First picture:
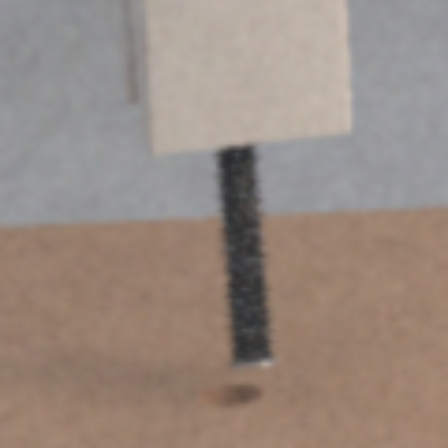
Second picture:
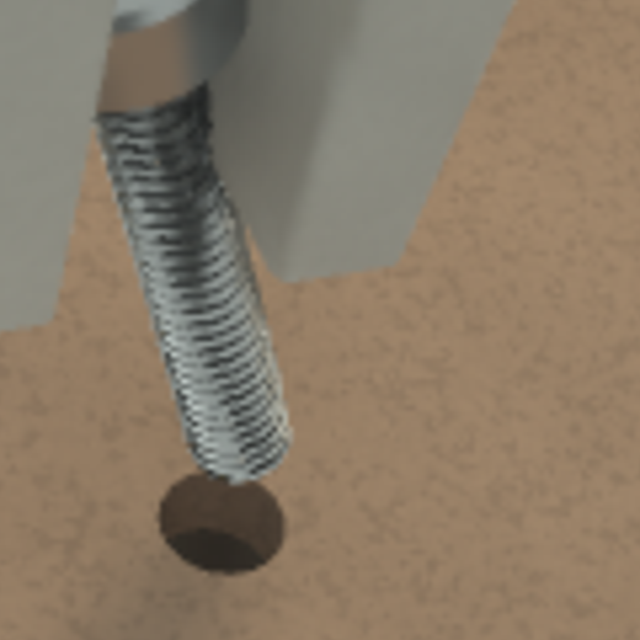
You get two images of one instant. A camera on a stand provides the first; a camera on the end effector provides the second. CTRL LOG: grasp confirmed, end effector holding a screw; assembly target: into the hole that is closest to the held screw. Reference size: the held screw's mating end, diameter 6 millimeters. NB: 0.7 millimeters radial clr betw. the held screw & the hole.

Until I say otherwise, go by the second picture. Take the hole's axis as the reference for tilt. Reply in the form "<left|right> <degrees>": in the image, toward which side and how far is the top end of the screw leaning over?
left 15
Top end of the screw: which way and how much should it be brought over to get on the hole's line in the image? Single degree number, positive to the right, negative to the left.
15°
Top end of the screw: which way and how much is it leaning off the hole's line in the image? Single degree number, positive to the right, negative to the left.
-15°
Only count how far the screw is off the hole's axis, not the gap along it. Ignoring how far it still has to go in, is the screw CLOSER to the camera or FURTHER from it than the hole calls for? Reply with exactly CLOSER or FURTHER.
FURTHER
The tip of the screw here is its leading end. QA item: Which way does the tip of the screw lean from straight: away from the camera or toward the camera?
The tip leans 8° away from the camera.
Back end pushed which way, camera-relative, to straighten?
Away from the camera.
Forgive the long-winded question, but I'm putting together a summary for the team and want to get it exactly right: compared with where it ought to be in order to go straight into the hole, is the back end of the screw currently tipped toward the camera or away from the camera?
Toward
